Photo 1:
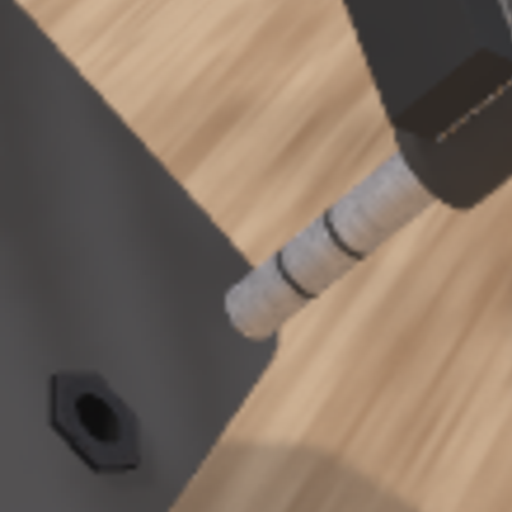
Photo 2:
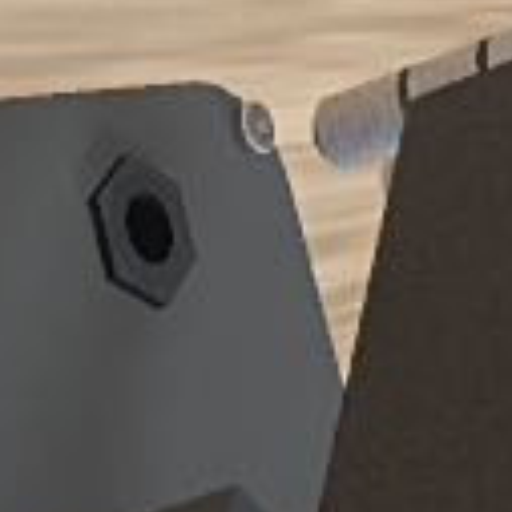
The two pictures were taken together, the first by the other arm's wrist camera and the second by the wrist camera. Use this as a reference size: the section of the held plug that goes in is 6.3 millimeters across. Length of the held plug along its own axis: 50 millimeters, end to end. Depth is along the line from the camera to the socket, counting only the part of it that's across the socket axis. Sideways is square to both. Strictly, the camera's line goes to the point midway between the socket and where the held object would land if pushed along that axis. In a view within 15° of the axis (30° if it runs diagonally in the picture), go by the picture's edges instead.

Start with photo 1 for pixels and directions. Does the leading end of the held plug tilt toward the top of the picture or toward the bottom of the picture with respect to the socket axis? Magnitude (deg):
down, 1°

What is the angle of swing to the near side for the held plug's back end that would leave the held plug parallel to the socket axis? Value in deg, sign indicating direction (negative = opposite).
-1

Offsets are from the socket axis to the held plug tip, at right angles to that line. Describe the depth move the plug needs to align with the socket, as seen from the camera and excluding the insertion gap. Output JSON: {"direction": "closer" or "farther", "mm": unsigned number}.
{"direction": "closer", "mm": 2.9}

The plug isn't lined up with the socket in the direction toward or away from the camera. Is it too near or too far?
Too far

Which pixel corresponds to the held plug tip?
(242, 318)

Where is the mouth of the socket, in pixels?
(98, 418)

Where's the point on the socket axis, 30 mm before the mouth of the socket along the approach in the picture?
(282, 272)

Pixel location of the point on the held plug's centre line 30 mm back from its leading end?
(437, 159)

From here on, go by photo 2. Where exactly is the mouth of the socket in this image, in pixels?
(149, 228)

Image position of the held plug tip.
(326, 136)

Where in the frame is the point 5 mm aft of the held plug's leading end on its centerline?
(376, 118)

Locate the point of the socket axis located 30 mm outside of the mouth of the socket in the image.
(438, 117)

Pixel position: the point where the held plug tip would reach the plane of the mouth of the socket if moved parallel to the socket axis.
(126, 214)

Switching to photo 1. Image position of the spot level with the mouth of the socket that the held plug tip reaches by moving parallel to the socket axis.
(116, 418)
